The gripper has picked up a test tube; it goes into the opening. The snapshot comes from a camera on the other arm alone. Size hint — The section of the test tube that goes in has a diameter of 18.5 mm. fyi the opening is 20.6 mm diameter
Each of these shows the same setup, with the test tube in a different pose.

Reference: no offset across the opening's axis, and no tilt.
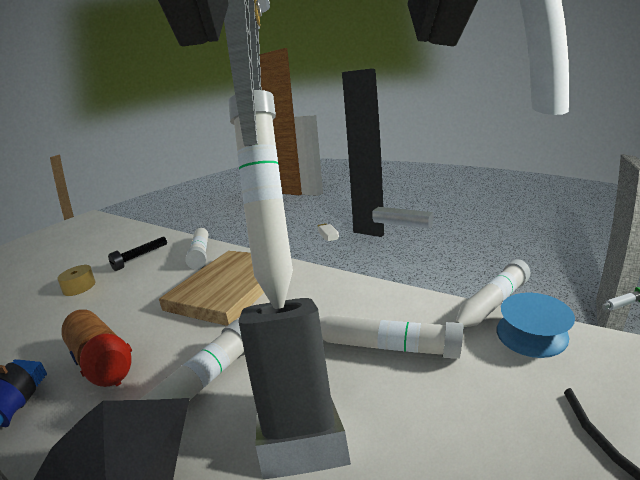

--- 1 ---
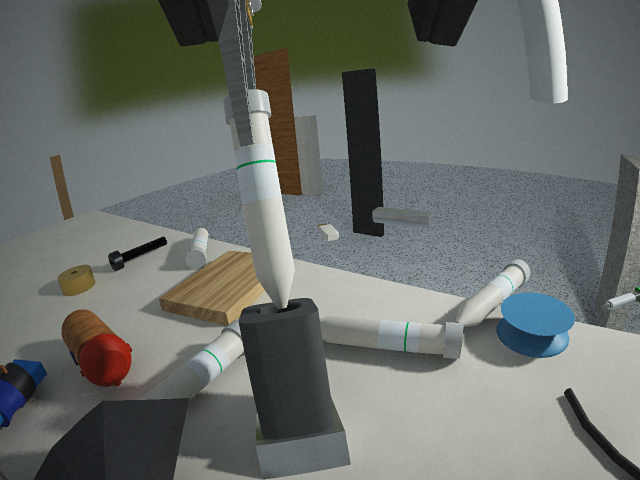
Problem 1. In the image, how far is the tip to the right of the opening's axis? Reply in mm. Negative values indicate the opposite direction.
1.5
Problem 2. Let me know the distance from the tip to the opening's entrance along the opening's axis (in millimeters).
0.2 mm

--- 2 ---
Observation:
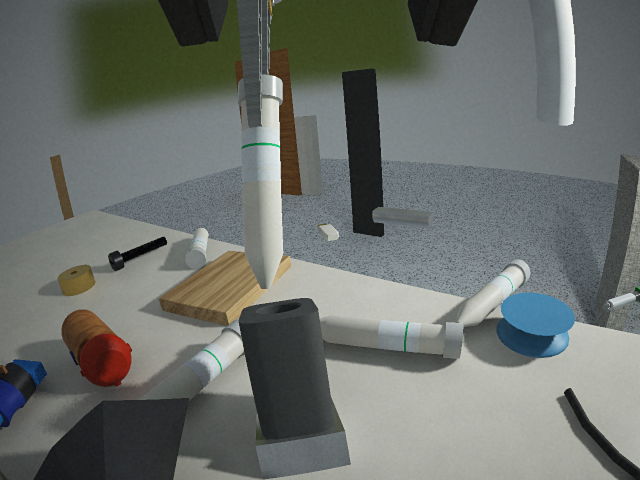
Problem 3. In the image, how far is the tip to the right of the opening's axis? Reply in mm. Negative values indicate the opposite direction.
-4.7
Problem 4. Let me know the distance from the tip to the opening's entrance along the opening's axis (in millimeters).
9.7 mm
